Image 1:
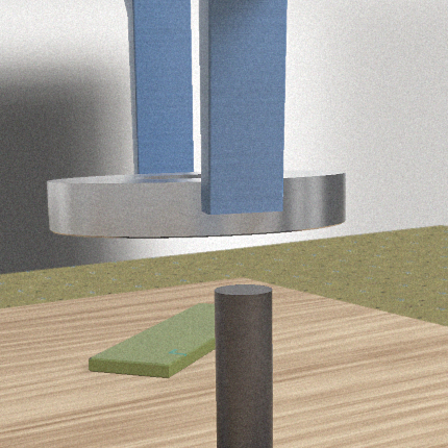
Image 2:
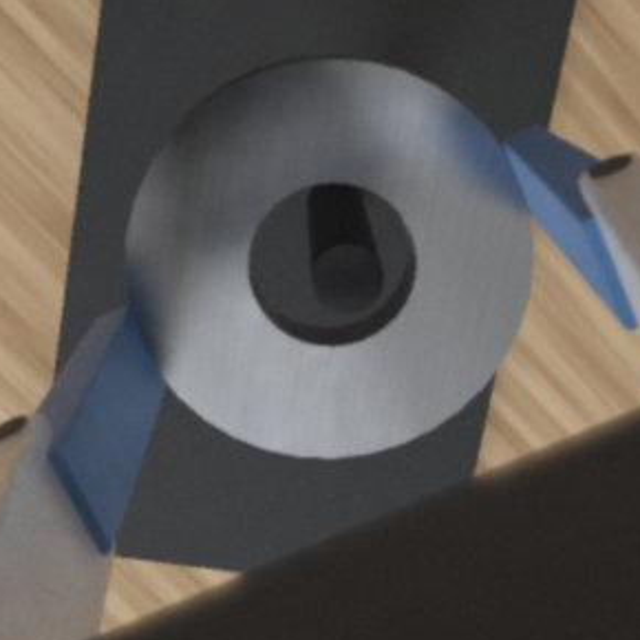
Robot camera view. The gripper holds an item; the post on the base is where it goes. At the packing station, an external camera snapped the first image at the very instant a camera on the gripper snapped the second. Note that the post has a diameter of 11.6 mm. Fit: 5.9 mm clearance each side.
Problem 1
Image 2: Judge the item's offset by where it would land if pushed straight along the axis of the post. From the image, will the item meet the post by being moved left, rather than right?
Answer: No
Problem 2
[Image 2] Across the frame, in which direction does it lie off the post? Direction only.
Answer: left
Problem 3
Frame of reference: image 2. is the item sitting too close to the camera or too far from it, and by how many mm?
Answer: too close to the camera, 8.8 mm
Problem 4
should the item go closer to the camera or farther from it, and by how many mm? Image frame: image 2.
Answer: farther from the camera, 8.8 mm
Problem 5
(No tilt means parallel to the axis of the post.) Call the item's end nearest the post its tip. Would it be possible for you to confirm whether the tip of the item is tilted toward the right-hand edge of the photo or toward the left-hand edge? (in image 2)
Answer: It is tilted toward the left-hand edge.
